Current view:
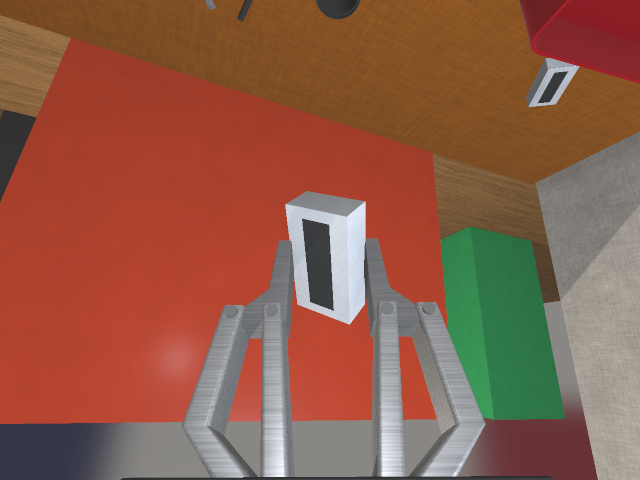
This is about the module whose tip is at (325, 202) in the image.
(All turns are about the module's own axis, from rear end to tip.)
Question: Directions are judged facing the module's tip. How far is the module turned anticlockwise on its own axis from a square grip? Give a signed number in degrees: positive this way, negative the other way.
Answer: -32
